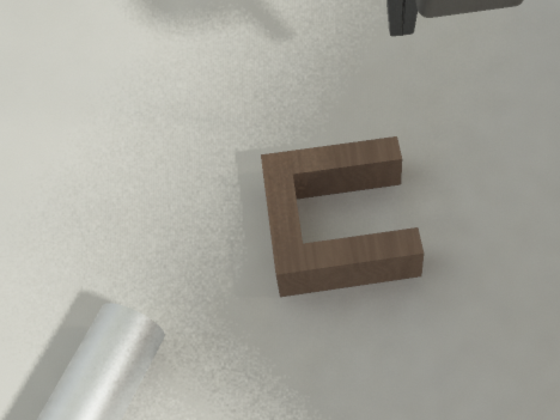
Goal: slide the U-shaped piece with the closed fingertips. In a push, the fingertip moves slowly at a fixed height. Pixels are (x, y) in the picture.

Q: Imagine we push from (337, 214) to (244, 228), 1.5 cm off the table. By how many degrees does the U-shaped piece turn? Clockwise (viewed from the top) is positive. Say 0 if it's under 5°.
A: 0
